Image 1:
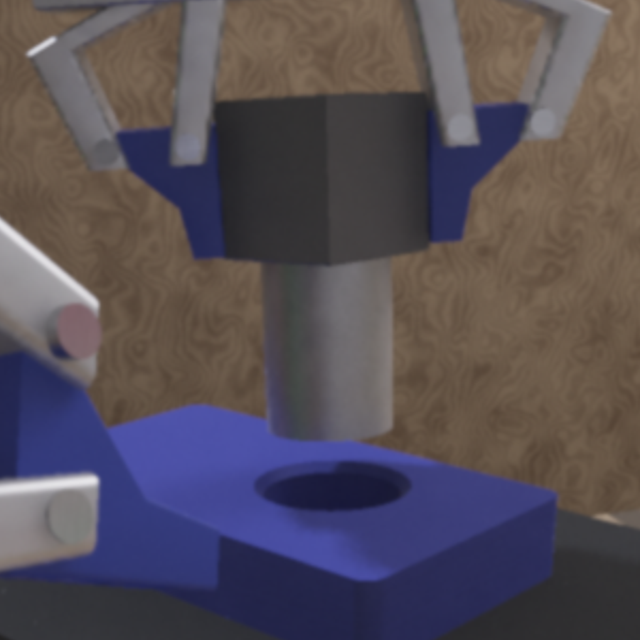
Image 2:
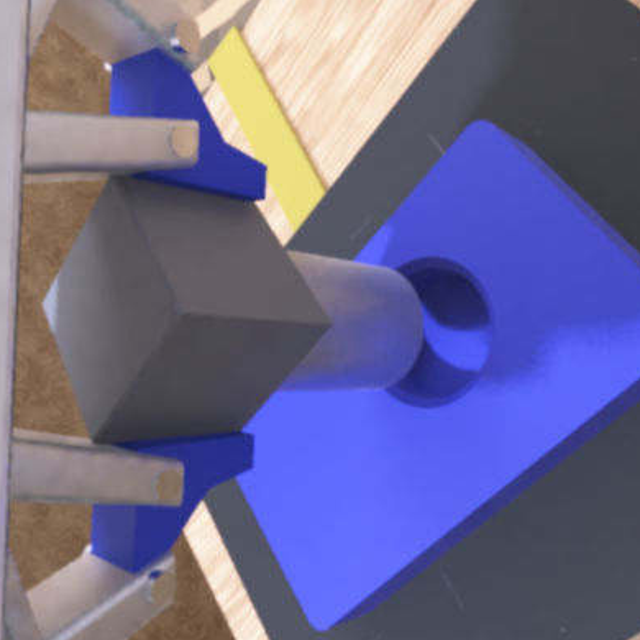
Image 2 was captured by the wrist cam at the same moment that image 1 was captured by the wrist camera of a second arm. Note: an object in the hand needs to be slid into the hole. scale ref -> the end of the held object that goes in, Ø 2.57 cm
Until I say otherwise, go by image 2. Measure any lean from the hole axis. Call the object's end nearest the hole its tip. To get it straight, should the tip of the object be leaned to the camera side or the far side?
Lean it 3° to the far side.
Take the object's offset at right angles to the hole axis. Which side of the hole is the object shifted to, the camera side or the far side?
The far side, 6.3 mm.
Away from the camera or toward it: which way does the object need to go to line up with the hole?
toward
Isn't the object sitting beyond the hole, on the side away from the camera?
Yes
